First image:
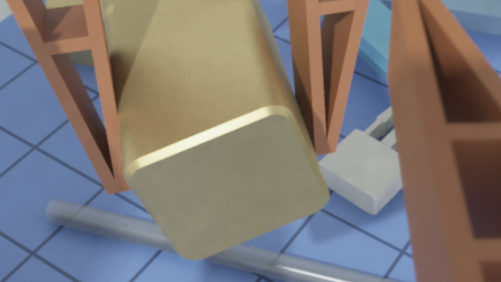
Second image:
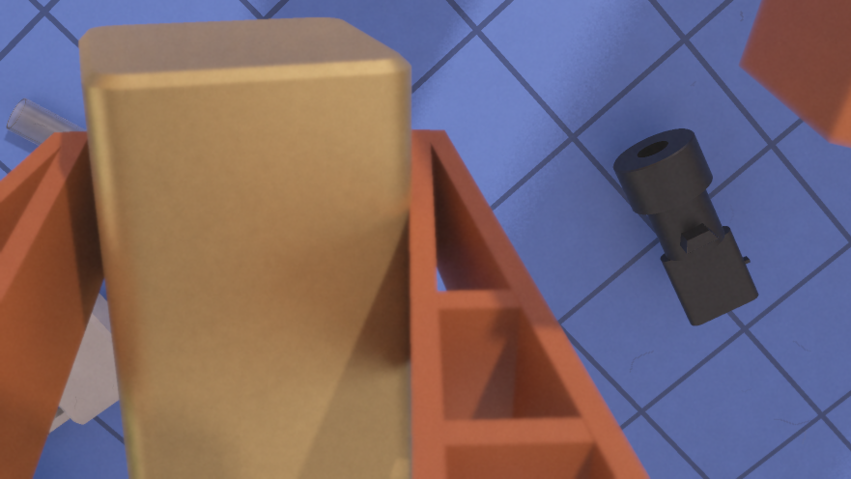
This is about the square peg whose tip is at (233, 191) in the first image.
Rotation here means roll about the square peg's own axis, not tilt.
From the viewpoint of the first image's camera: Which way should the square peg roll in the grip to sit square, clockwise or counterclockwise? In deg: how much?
18° clockwise
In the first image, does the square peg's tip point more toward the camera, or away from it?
toward
